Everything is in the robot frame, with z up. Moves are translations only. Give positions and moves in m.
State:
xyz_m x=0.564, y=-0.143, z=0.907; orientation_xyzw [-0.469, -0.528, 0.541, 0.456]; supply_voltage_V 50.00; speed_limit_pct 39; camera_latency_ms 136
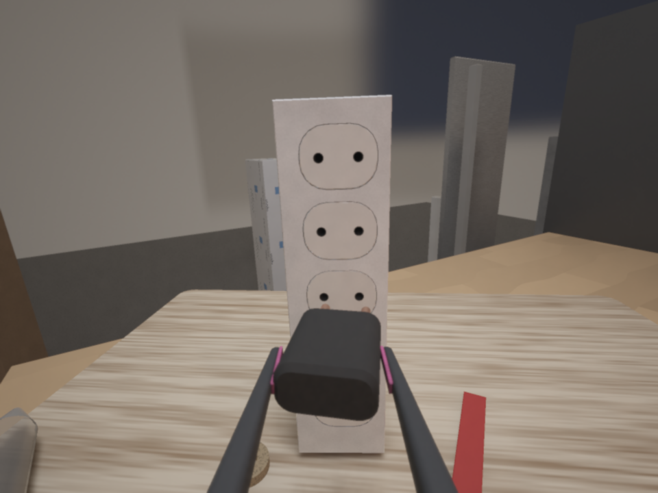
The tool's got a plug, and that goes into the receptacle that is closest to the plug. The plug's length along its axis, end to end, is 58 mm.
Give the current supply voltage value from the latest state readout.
50.00 V
